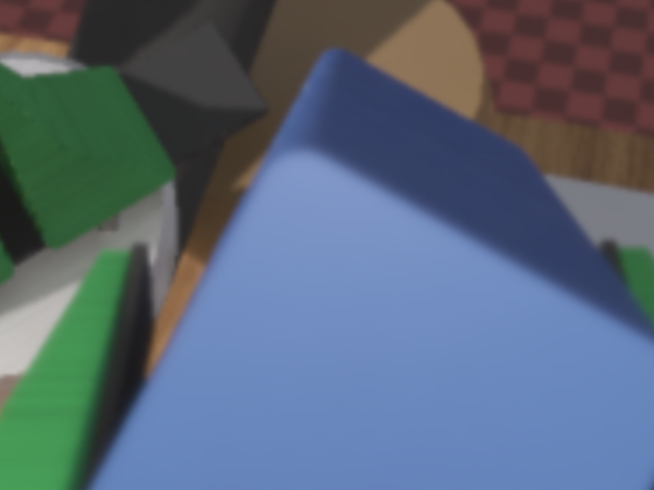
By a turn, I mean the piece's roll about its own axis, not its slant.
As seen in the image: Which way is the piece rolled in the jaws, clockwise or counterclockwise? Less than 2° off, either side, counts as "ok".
Clockwise

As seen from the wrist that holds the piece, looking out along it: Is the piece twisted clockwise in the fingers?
Yes

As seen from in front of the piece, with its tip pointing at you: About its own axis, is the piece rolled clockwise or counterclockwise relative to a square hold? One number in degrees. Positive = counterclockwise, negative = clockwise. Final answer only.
+29

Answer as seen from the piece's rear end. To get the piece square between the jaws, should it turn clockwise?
No
